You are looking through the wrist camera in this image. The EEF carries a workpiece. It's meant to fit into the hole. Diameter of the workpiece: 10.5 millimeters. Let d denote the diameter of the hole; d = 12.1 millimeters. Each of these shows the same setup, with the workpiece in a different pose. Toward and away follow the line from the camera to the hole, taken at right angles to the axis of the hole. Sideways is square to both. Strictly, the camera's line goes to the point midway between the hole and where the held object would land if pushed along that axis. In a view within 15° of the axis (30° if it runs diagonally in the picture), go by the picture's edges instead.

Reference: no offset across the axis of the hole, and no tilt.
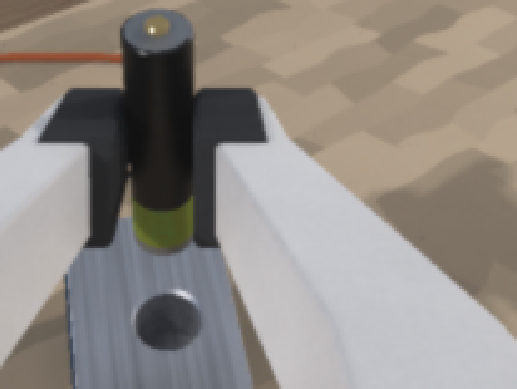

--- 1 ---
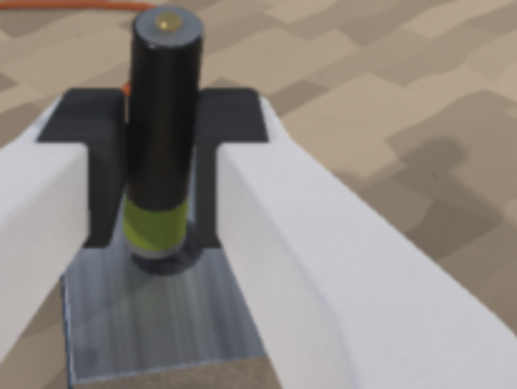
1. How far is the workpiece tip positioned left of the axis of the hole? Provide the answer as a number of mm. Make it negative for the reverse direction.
2
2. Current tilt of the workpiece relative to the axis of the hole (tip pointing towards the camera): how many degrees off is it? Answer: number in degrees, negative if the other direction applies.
2
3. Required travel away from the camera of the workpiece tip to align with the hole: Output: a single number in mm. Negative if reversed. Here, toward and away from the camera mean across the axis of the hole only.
1
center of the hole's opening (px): (165, 244)
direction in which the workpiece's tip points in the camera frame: [-0.08, 0.82, 0.57]

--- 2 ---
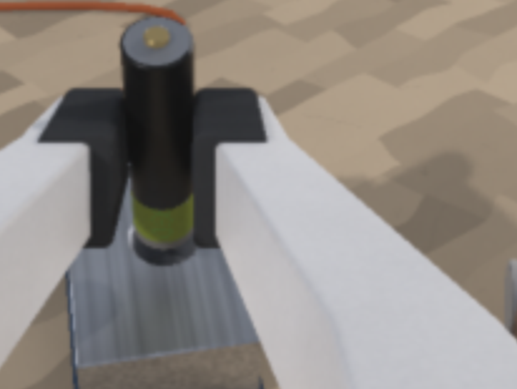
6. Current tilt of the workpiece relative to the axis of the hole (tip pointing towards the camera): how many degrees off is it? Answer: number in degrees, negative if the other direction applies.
-5
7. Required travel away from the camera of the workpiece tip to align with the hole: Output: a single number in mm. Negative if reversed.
5
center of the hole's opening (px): (165, 236)
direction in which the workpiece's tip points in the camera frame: [0.00, 0.74, 0.67]

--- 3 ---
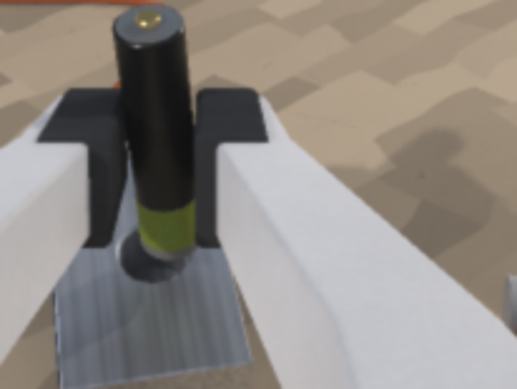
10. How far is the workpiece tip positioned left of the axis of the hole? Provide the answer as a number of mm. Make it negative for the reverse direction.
-3
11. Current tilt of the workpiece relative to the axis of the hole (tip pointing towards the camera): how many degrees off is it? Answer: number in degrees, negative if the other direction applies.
5
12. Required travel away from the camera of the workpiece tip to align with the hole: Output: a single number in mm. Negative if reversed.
3
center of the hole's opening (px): (153, 251)
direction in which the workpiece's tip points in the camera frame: [0.06, 0.83, 0.56]

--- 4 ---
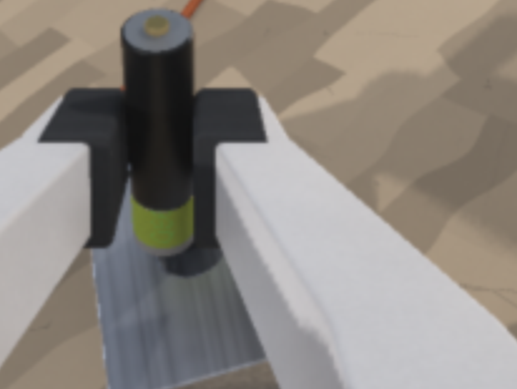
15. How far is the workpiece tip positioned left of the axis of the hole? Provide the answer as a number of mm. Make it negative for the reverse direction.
3
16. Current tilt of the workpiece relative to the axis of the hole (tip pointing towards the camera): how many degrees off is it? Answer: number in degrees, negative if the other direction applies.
4
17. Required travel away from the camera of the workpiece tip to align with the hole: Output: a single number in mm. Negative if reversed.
-2
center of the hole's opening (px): (189, 241)
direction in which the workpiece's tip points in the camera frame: [0.00, 0.80, 0.60]

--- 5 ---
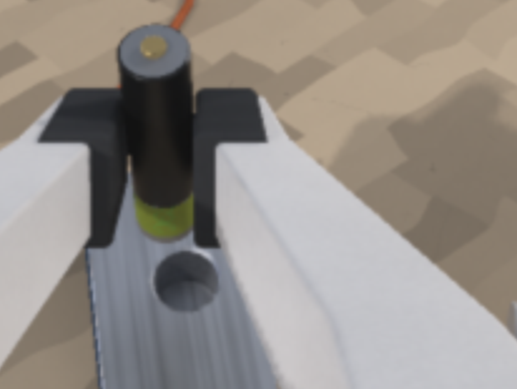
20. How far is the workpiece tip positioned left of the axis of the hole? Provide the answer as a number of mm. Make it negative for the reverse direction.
3
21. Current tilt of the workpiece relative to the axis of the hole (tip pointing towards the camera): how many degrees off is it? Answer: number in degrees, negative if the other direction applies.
1
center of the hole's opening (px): (185, 278)
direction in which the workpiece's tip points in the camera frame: [0.02, 0.69, 0.73]

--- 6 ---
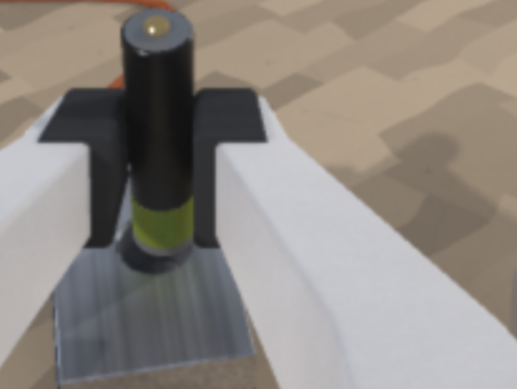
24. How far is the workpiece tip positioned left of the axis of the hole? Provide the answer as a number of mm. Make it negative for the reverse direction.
-2
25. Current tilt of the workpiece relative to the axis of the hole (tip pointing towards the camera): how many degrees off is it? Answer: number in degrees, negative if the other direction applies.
1
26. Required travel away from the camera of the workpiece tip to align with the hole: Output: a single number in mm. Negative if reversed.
0
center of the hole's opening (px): (154, 242)
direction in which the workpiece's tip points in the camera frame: [0.00, 0.80, 0.60]

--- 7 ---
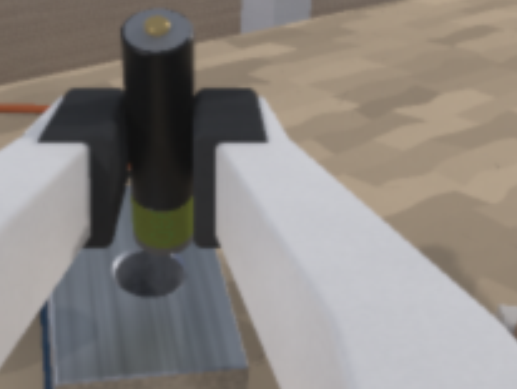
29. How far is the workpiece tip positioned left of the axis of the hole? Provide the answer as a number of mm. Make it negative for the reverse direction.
-2
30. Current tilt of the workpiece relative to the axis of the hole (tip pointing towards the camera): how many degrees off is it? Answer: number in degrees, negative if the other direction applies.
-12
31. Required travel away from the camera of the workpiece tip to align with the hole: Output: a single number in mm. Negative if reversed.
2
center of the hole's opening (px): (150, 270)
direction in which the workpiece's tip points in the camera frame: [0.00, 0.80, 0.60]
